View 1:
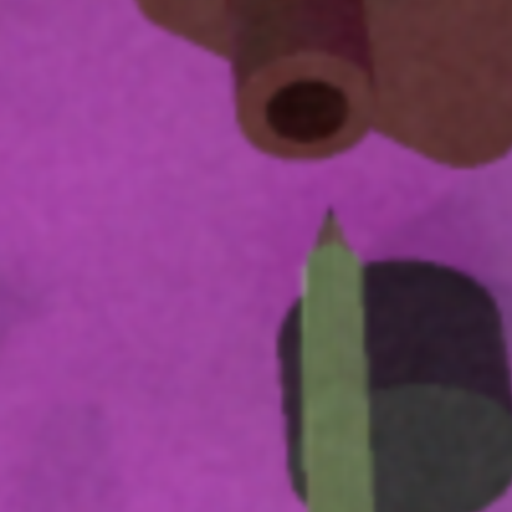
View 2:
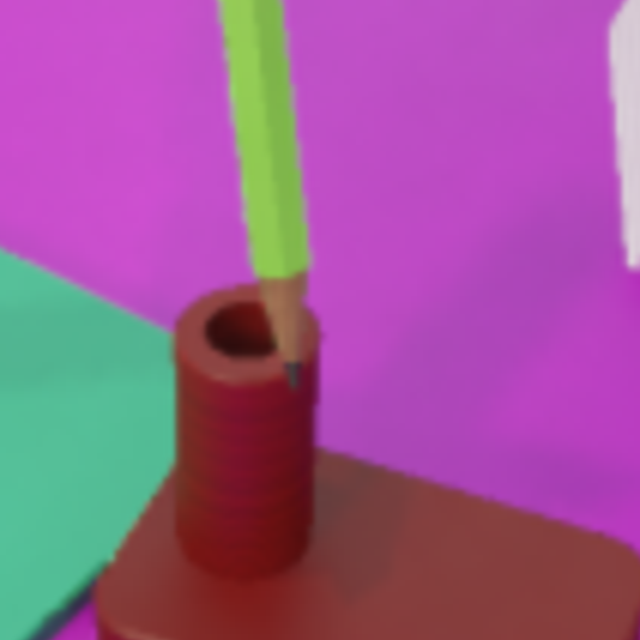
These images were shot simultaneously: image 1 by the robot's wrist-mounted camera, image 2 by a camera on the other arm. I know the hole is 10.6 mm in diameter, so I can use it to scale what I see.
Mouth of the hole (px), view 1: [307, 111]
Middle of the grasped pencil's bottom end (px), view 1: [329, 209]
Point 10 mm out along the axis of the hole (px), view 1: [313, 166]
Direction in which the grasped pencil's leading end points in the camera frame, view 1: [0.01, -0.52, 0.86]
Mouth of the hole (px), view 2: [247, 330]
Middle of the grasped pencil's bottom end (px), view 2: [295, 387]
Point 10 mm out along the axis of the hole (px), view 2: [248, 266]
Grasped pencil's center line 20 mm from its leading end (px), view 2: [276, 227]
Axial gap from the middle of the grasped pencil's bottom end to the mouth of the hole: 3.0 mm
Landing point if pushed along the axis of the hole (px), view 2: [294, 407]
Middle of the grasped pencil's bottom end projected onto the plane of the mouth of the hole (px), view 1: [327, 193]
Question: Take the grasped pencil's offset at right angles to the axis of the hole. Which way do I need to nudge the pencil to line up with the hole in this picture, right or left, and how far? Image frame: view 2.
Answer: Left, 5.8 mm
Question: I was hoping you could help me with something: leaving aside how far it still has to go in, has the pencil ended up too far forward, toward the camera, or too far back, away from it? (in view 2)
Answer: forward
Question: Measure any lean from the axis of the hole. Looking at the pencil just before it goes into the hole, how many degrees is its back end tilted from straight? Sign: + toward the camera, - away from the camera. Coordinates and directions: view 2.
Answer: -15.7°
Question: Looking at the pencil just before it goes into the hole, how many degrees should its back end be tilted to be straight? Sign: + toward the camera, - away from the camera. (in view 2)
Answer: +15.7°
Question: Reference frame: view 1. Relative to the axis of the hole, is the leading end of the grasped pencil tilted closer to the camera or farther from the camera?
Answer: Farther
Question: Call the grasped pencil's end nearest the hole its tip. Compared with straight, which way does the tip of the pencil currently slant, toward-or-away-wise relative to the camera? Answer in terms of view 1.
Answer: Away from the camera
